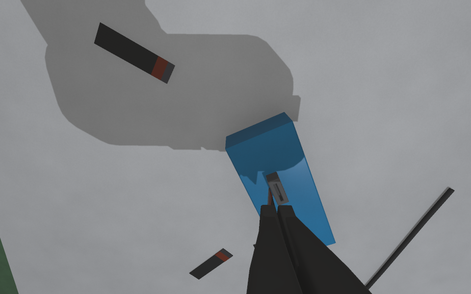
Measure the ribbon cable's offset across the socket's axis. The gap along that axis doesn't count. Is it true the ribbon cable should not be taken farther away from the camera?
No
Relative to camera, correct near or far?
Far
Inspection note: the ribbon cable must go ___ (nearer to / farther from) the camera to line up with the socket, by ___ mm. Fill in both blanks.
Farther from, 4.0 mm
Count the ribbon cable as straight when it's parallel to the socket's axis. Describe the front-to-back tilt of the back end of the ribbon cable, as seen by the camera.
Leaning toward the camera
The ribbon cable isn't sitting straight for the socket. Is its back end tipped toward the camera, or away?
Toward
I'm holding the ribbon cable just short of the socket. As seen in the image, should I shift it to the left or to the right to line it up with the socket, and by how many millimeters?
To the right, 6.0 mm
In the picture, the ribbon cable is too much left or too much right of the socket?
Too much left
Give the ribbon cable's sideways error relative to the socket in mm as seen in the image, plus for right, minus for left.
-6.0 mm
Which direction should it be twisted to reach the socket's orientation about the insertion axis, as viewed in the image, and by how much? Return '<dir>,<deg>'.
counterclockwise,25
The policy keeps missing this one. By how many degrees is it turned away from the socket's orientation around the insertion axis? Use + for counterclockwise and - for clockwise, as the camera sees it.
-25°
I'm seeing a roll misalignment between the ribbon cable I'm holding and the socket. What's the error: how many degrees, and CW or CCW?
25° CW
